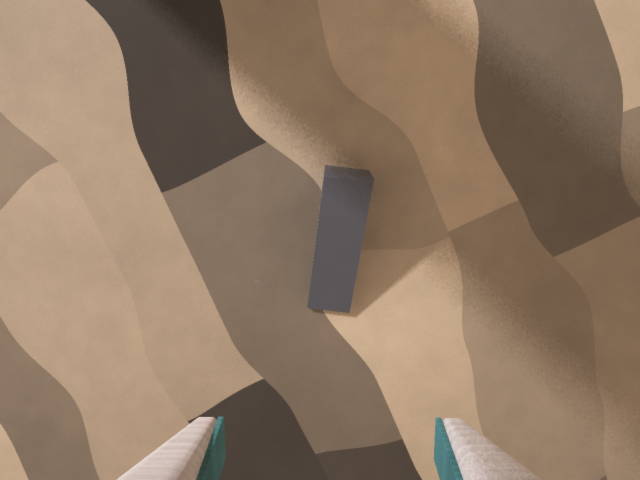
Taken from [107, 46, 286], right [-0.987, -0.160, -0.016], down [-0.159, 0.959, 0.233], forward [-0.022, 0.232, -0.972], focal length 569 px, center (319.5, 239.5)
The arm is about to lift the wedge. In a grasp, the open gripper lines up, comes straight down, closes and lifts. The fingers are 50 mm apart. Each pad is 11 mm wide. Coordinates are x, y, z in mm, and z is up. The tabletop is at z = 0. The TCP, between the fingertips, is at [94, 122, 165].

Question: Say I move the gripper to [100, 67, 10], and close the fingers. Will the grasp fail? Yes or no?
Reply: Yes

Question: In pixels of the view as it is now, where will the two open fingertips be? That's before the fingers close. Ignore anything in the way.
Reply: [284, 151] and [388, 151]
